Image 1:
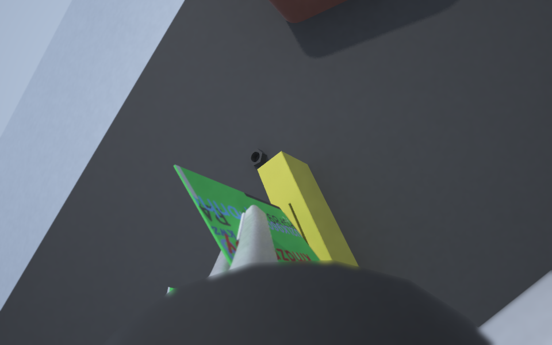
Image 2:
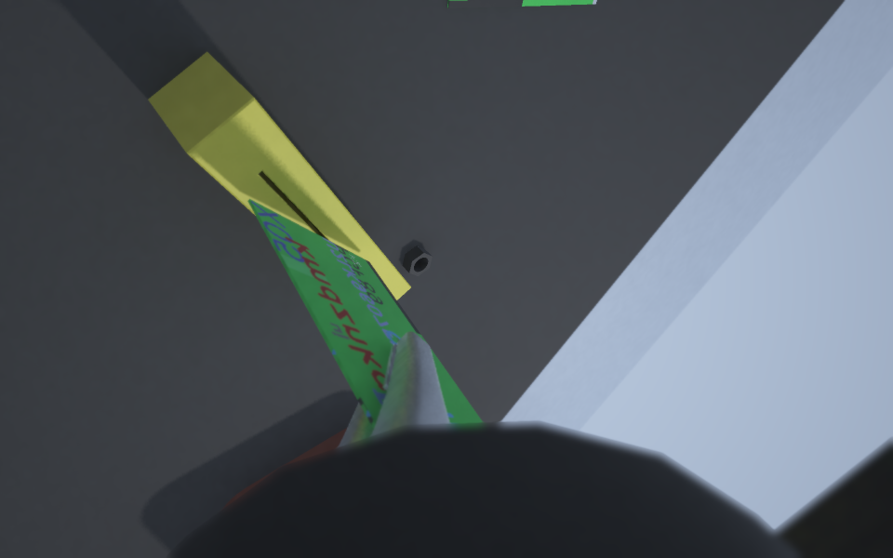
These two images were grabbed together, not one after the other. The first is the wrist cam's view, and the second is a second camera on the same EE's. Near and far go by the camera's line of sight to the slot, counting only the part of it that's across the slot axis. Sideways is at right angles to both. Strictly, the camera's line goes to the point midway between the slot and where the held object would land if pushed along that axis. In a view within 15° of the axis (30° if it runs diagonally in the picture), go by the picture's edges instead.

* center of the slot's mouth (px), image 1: (306, 243)
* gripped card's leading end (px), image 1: (304, 241)
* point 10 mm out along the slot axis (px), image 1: (297, 242)
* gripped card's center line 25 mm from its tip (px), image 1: (283, 235)
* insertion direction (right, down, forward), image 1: [0.57, 0.23, 0.79]
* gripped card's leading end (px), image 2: (316, 234)
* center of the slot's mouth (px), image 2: (312, 226)
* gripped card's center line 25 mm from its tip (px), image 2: (348, 284)
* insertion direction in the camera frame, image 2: [-0.60, -0.58, 0.56]
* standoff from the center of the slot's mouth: 3.1 mm
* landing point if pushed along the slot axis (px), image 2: (311, 229)
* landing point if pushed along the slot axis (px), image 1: (307, 241)

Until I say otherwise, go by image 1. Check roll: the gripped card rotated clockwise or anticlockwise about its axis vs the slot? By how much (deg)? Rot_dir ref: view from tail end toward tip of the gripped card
anticlockwise, 14.2°

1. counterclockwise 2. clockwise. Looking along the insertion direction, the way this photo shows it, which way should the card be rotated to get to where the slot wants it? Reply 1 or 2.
2

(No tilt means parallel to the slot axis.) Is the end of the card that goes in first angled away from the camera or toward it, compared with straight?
away

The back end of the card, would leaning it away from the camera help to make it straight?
Yes

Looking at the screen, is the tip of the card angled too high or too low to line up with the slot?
Too low

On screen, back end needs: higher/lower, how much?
Lower, 3.1°
